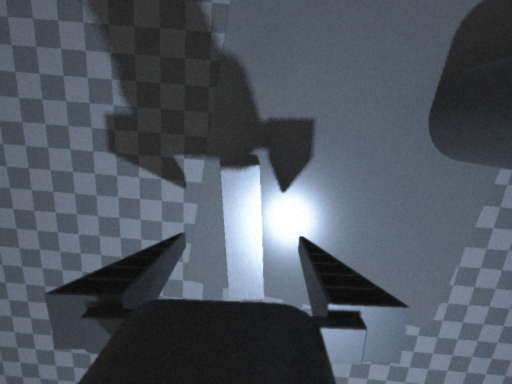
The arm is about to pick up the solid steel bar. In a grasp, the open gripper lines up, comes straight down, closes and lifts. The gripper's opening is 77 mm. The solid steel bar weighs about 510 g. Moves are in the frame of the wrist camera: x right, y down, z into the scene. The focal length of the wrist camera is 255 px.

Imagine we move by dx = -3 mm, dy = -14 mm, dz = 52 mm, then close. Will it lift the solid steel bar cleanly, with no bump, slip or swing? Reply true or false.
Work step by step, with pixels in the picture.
Open fingertips: [198, 213] and [285, 216]
Their height above the table: 9 mm
Way in: clear.
The fingers overlap it by 7 mm from their tips.
Width at the pads: 32 mm
Once gripped, the pads press on it head-on.
Weight: about 510 g
Center of mass: [244, 233], 18 mm horizontally from the middle of where it's gripped
The pads can hold that.
Answer: true

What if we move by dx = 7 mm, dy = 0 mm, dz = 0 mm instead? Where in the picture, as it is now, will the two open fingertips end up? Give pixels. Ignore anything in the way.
[195, 239] and [308, 243]

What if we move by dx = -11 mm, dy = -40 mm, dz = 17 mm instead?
[177, 182] and [279, 185]
